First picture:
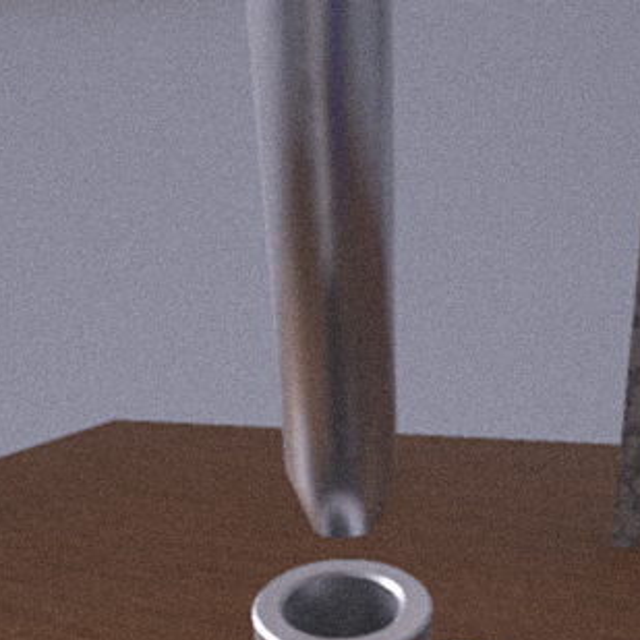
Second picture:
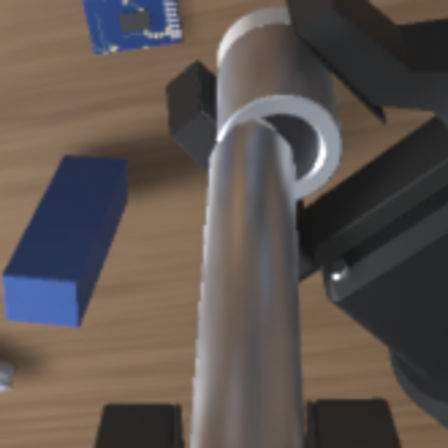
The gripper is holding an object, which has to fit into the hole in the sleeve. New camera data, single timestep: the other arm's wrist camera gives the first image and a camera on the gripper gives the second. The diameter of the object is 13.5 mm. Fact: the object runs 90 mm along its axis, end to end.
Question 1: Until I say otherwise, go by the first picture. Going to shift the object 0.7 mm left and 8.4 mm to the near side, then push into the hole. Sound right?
Yes. It's already straight, so go ahead.
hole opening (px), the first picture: (341, 602)
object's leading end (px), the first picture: (343, 524)
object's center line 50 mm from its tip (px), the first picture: (321, 52)
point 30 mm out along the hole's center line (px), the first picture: (331, 359)
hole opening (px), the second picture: (279, 152)
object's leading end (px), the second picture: (252, 138)
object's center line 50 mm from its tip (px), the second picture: (249, 328)
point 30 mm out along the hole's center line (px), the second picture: (286, 253)
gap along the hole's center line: 6.5 mm
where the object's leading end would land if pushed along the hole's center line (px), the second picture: (251, 118)
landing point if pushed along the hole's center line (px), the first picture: (345, 568)
